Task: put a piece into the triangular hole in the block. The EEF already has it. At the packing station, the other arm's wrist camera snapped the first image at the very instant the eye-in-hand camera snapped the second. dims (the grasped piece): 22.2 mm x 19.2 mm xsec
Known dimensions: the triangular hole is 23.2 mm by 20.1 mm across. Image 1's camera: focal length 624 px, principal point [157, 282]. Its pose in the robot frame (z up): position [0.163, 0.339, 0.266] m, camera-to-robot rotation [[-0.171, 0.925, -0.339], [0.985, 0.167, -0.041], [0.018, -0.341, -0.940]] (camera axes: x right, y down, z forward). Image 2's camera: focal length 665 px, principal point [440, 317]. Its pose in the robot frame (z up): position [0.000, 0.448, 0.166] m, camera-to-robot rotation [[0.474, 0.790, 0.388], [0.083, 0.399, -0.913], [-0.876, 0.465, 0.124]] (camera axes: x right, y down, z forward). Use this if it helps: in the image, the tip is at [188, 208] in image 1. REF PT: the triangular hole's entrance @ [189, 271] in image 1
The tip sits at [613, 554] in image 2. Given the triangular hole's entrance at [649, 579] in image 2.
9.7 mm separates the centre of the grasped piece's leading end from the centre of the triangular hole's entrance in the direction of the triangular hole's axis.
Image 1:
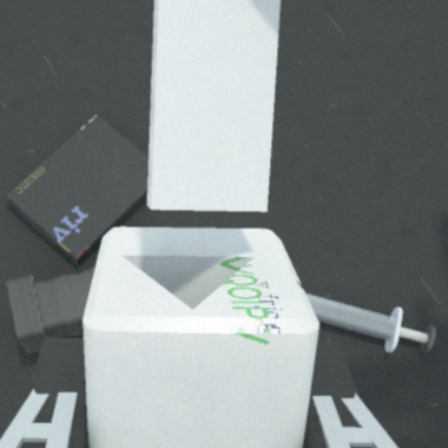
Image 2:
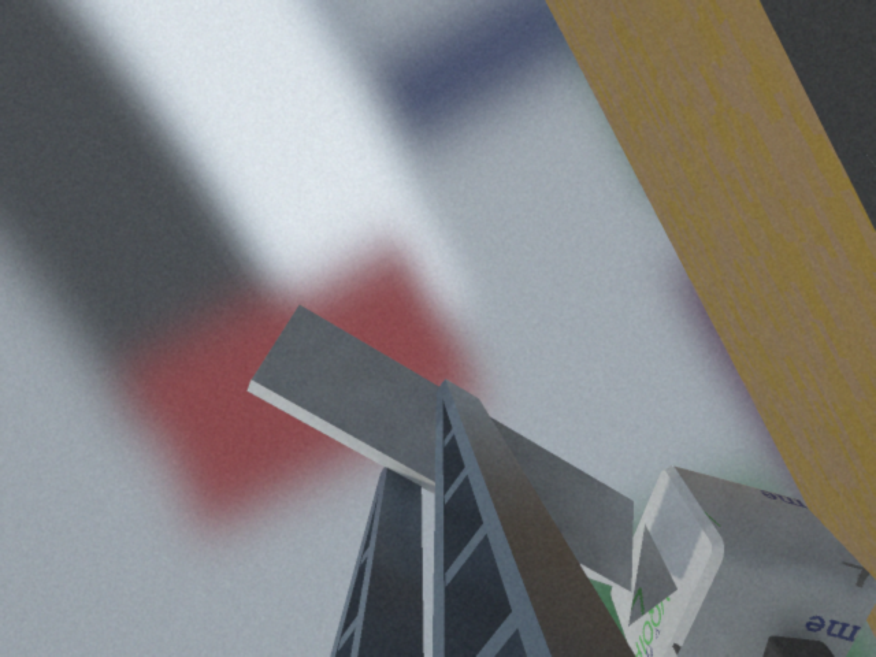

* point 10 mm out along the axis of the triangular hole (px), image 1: [191, 213]
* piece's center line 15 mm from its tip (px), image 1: [192, 113]
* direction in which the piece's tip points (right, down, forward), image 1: [-0.04, 0.99, 0.15]
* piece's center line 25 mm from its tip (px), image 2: [520, 501]
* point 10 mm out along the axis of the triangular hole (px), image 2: [606, 568]
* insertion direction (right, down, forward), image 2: [0.96, 0.27, 0.07]
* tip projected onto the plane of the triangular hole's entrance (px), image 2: [654, 565]
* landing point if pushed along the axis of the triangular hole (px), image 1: [186, 263]

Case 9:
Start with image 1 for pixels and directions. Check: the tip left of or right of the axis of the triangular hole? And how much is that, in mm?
0.5 mm left

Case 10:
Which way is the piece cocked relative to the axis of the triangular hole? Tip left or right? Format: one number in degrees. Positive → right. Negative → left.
-1

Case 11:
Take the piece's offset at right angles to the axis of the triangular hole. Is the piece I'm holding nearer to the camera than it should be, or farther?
It's farther than it should be.

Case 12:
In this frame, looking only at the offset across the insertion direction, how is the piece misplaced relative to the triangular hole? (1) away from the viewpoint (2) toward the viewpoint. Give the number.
1

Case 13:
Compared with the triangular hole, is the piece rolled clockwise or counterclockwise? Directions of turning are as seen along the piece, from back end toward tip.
clockwise

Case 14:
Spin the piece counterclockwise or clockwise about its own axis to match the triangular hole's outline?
counterclockwise

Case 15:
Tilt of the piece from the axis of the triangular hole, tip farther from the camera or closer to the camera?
closer

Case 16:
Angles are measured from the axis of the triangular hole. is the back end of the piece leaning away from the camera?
yes

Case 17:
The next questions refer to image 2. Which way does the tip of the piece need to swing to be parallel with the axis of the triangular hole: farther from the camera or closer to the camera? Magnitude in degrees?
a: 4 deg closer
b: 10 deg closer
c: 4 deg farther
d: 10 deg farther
b

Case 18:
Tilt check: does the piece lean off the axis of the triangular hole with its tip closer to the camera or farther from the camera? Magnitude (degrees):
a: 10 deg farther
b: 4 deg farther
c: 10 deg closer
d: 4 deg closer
a
